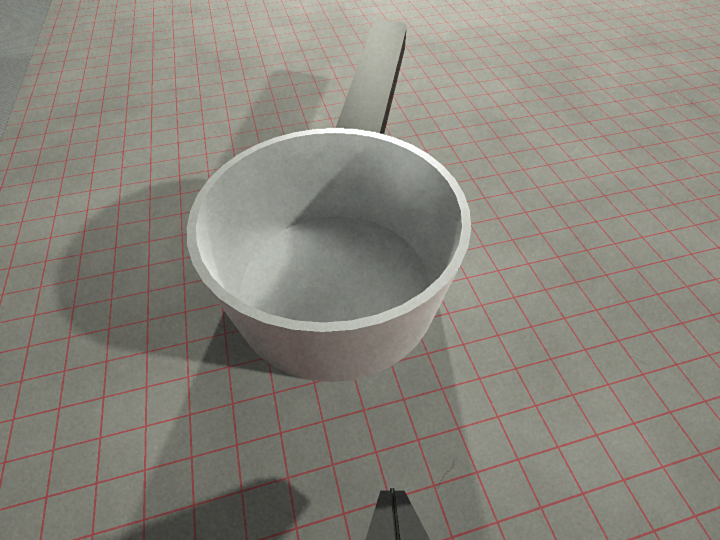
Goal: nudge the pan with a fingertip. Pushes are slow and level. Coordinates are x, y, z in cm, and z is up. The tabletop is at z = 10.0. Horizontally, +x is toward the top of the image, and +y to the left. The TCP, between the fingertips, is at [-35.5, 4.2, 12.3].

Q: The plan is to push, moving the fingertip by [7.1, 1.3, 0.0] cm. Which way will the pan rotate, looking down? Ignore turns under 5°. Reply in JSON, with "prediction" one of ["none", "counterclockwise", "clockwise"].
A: {"prediction": "none"}

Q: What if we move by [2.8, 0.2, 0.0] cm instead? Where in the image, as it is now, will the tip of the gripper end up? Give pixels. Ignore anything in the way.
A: [381, 411]

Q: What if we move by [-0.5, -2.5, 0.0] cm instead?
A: [475, 518]

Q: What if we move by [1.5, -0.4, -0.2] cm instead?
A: [400, 450]

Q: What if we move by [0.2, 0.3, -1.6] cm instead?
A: [380, 502]

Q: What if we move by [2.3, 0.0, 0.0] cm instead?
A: [388, 424]
